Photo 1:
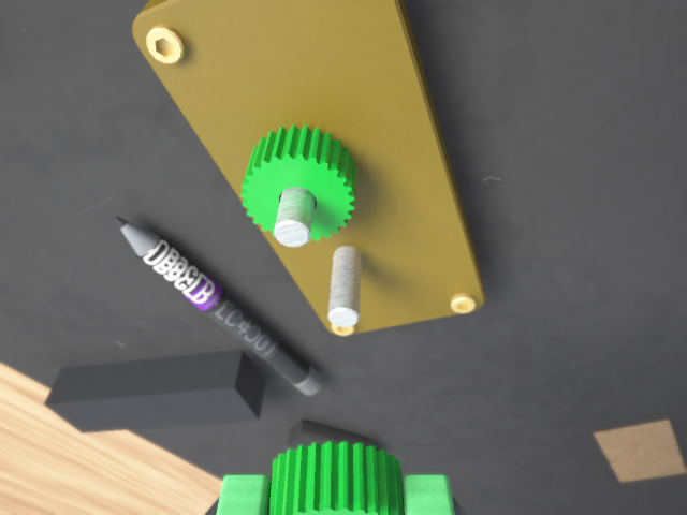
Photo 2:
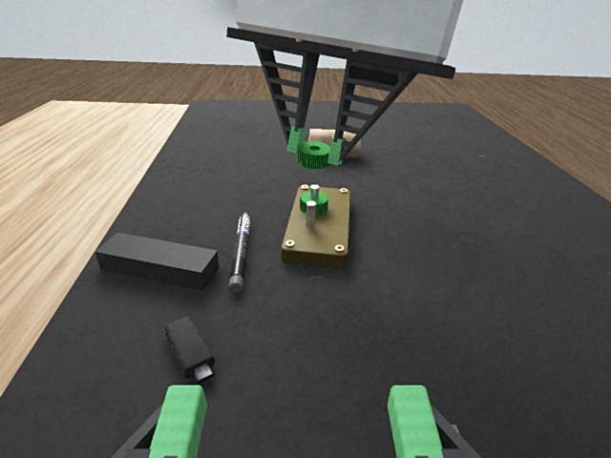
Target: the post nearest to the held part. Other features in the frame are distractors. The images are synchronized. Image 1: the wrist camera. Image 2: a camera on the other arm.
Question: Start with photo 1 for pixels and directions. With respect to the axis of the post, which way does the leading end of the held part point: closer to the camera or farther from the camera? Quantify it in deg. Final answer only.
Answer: closer, 1 degree
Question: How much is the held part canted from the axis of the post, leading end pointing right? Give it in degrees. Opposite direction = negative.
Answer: -3
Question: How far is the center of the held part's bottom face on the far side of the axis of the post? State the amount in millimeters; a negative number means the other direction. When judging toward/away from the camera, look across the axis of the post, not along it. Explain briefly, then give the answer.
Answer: Photo 1: leading end at (336, 468), post at (343, 319)
Photo 2: leading end at (313, 161), post at (311, 203)
Let g be the gap along the axis, d the offset away from photo 1's camera, and s the offset to the right in photo 1
s ≈ 0.4 mm
In photo 1 it looks 24.6 mm out along the axis: 0.8 g + 0.61 d = 24.6
In photo 2 it looks 26.4 mm out along the axis: 0.87 g - 0.44 d - 0.23 s = 26.4
Solving: g = 30.6 mm, d = 0.2 mm
Answer: +0.2
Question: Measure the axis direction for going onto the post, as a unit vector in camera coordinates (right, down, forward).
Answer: [0.05, -0.72, 0.70]
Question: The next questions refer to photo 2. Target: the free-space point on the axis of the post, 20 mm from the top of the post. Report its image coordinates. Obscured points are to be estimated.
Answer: (312, 176)
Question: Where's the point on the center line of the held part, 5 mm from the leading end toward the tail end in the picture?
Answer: (314, 154)
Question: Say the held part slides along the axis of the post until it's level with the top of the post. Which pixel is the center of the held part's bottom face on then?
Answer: (311, 203)
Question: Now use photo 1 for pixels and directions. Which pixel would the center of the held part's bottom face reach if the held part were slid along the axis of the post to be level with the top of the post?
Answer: (345, 320)
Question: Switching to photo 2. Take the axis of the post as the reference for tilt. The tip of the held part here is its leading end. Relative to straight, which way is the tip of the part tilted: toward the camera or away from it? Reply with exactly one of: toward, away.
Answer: away
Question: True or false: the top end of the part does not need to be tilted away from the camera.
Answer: False
